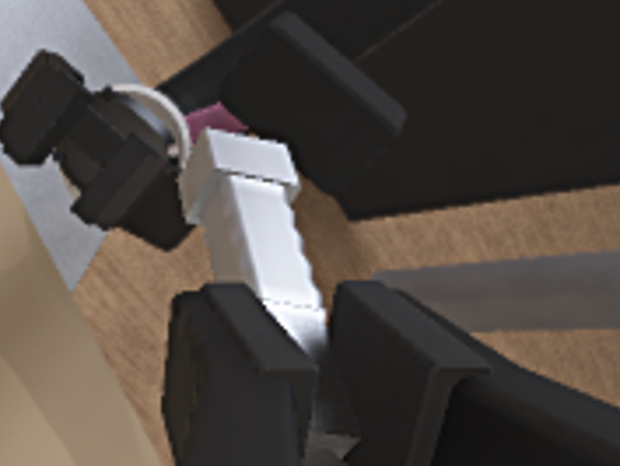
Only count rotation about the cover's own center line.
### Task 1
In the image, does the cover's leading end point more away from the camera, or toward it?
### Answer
away
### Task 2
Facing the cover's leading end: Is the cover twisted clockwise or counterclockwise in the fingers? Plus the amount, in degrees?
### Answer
counterclockwise, 13°
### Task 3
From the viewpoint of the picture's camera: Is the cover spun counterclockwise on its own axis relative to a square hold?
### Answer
no
